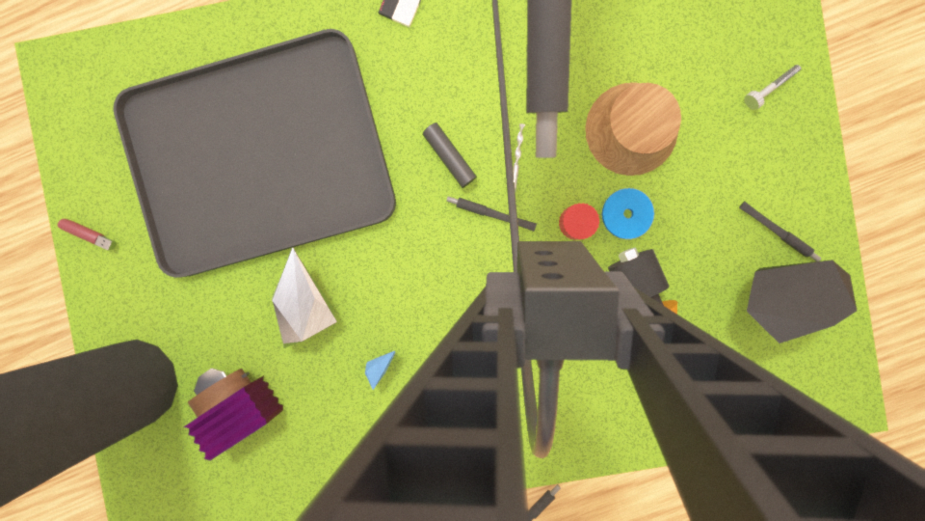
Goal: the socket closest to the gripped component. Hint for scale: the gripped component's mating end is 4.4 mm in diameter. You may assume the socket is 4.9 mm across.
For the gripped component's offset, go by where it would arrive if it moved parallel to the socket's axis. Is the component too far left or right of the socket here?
left
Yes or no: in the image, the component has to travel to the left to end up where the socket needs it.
No
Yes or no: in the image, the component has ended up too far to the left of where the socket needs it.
Yes
